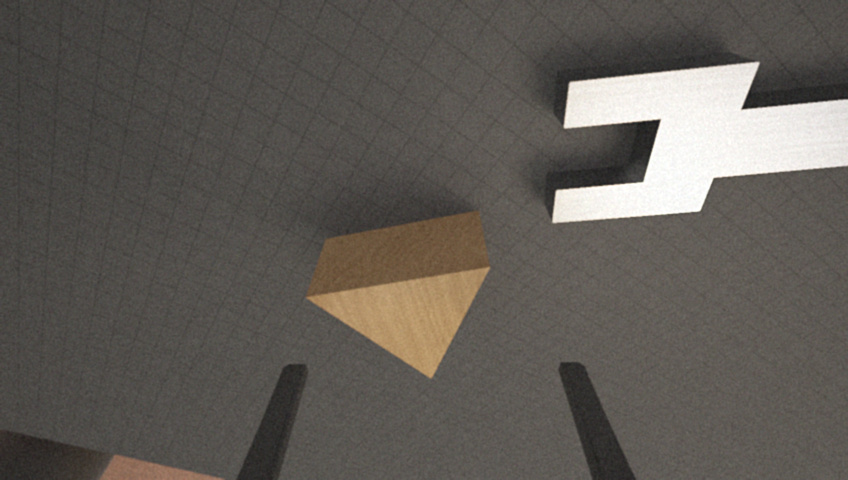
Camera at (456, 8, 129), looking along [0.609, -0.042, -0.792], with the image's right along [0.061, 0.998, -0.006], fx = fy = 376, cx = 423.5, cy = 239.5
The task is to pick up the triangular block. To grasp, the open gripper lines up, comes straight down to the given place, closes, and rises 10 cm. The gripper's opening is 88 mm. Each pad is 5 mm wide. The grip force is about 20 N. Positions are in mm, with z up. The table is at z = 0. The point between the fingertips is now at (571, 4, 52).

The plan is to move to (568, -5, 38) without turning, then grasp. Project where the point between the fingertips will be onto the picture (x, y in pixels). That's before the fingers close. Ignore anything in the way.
(408, 329)

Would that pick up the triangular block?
No.

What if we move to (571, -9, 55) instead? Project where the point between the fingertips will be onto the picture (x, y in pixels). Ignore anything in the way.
(396, 375)

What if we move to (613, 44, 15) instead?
(517, 347)

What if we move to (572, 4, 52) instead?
(432, 367)

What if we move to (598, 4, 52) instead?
(435, 406)

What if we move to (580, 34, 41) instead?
(512, 353)

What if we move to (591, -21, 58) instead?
(369, 416)

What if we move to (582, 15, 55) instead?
(464, 390)

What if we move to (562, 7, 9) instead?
(438, 265)
